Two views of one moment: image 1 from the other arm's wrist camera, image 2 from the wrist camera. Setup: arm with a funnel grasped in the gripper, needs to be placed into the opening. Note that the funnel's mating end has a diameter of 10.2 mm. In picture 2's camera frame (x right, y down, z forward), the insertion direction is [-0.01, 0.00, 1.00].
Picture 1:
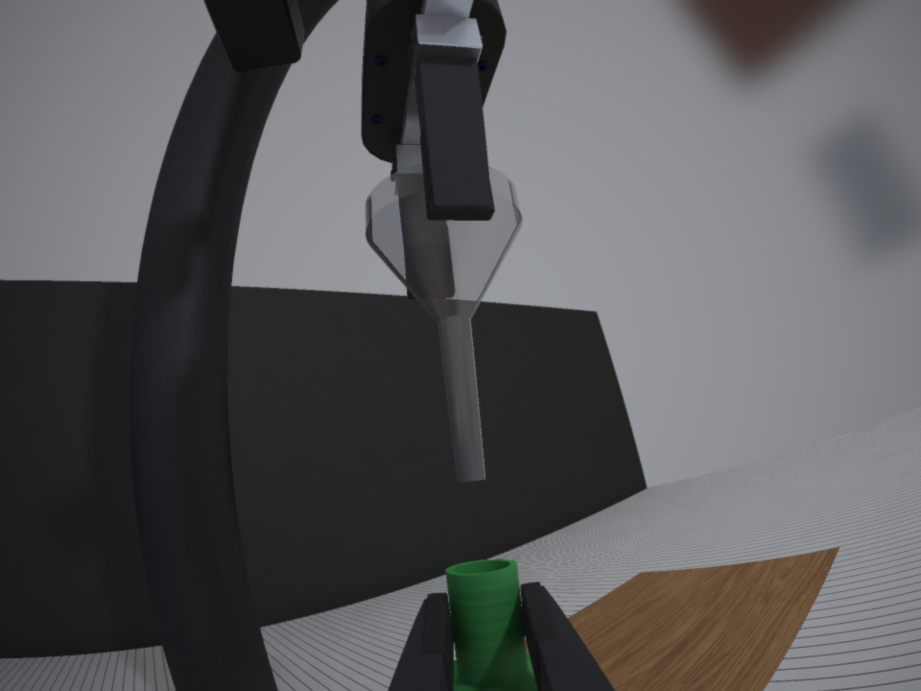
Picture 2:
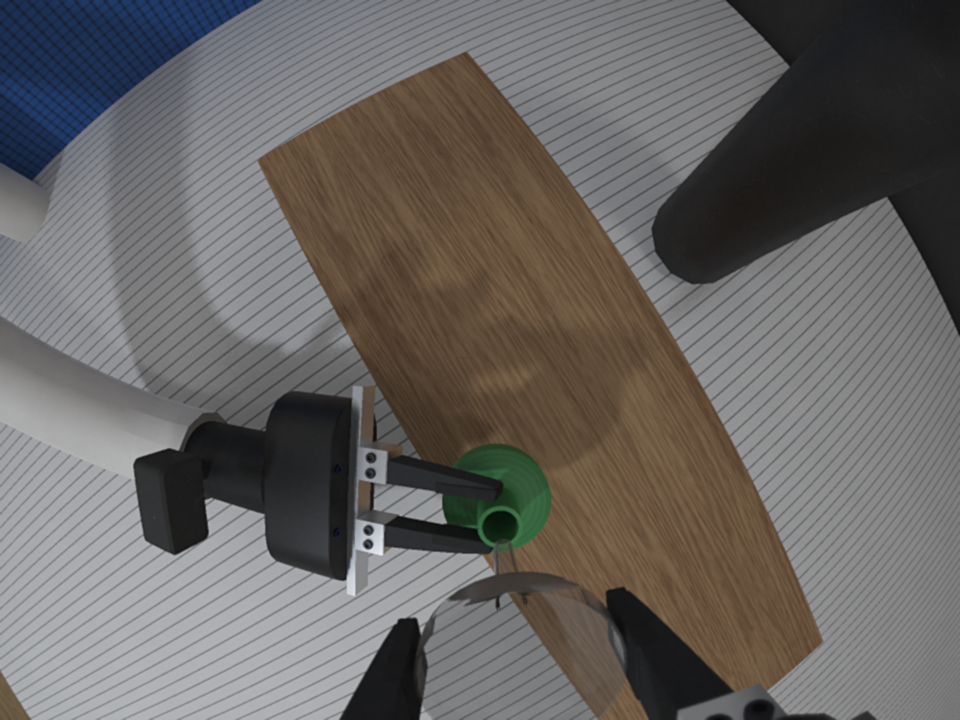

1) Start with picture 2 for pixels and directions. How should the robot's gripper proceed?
It's lined up and straight, so slide it straight in.
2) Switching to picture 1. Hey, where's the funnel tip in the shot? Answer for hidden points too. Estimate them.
(471, 480)
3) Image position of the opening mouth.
(481, 566)
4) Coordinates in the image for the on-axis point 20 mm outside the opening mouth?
(473, 500)
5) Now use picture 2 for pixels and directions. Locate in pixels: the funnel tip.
(503, 548)
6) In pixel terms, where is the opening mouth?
(500, 527)
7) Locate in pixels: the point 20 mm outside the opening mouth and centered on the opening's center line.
(502, 543)
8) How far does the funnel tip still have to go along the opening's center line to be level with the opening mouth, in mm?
25.9 mm
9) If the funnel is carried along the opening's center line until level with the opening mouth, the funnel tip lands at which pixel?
(500, 527)
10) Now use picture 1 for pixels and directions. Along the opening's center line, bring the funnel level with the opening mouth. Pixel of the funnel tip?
(481, 566)
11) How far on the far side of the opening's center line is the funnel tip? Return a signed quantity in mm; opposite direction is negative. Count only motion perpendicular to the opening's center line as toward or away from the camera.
0.0
